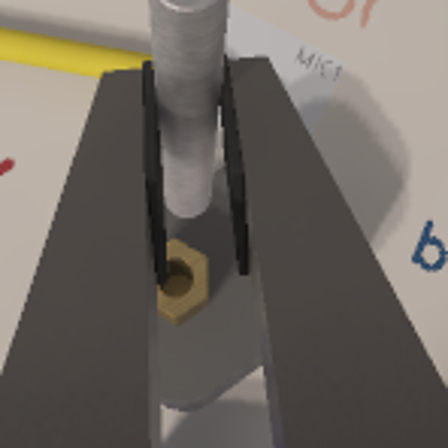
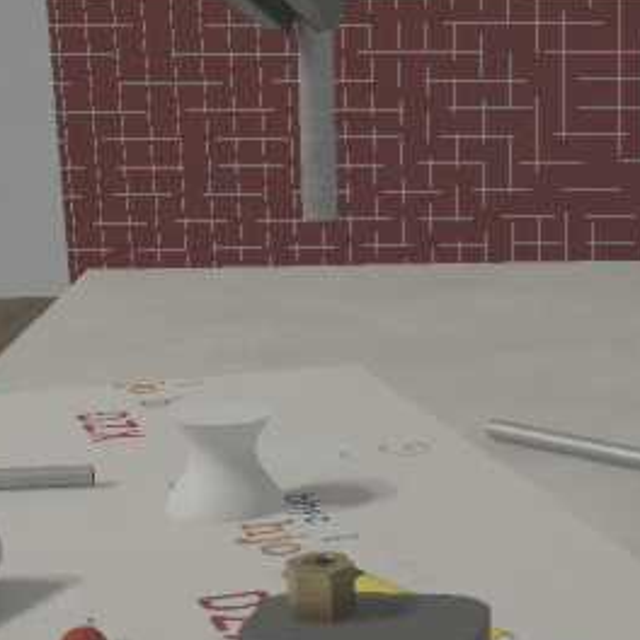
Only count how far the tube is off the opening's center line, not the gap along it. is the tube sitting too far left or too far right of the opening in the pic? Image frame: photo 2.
too far right

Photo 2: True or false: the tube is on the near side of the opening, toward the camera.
True

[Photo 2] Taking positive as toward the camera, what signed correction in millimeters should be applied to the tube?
-3.8 mm

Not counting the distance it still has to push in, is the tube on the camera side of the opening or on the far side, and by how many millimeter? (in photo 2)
On the camera side, 3.8 mm.
